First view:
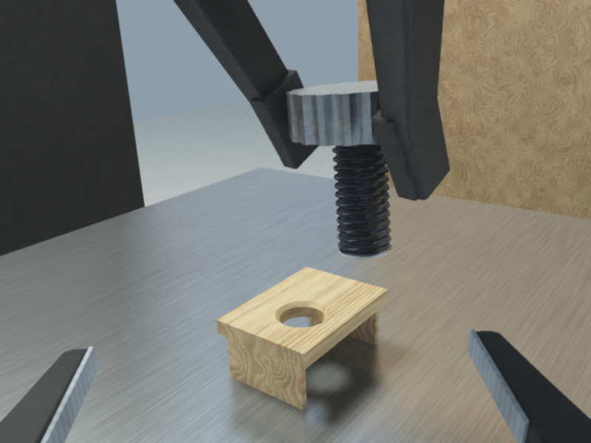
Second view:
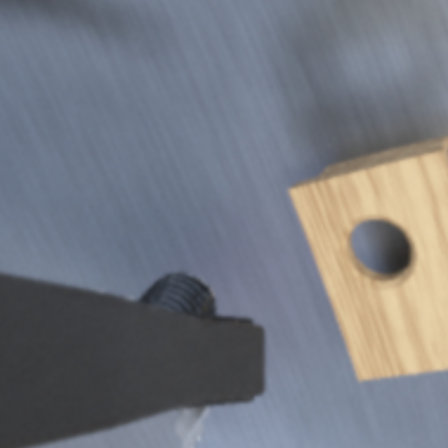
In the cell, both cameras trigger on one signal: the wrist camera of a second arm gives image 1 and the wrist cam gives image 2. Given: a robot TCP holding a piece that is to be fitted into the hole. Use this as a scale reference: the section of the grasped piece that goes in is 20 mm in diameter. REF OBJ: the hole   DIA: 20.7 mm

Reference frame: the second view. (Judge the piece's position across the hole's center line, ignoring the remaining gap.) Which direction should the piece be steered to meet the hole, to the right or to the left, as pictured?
It should be steered to the right.
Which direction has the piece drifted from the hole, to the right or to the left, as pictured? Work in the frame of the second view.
It has drifted to the left.
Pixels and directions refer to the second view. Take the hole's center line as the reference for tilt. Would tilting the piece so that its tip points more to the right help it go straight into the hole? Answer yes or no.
yes
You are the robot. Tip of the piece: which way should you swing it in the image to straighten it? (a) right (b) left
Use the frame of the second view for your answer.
a
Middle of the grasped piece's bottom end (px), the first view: (364, 250)
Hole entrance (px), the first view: (301, 313)
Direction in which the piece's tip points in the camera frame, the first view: [0.08, 0.95, 0.31]
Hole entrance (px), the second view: (377, 253)
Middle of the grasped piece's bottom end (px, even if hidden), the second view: (185, 302)
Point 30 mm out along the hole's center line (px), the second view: (350, 293)
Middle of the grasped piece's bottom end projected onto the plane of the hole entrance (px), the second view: (247, 241)
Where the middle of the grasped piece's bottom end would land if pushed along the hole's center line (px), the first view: (364, 355)
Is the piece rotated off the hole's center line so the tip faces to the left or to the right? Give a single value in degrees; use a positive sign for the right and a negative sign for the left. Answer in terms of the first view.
2.6
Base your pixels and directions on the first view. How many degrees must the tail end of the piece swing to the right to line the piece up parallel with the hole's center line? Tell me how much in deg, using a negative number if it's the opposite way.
2.6
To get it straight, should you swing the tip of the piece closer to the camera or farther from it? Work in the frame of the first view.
farther
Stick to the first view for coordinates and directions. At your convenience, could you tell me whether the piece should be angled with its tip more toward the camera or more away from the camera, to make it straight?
Away
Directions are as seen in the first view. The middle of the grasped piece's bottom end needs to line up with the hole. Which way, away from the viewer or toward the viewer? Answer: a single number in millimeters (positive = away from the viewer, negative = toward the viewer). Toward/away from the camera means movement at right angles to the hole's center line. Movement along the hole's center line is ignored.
34.1
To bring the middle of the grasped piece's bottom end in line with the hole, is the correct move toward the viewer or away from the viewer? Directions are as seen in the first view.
Away
